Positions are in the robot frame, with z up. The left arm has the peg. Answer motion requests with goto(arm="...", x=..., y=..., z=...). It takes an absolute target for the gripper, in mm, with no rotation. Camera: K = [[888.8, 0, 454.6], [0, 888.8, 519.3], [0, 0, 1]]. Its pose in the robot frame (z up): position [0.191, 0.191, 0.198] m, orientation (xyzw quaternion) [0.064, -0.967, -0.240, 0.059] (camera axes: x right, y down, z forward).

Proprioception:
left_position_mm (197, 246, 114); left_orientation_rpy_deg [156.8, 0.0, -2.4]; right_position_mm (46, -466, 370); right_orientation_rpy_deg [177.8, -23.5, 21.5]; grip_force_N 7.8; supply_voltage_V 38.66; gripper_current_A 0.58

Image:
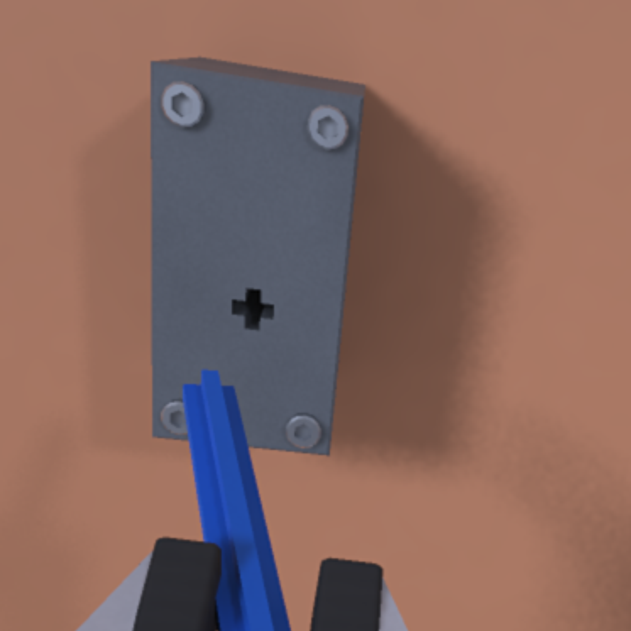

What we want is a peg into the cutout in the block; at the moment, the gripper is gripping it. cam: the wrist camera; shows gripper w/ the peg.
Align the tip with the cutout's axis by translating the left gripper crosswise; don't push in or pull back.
goto(arm="left", x=195, y=245, z=114)

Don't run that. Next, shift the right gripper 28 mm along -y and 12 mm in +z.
goto(arm="right", x=46, y=-494, z=382)
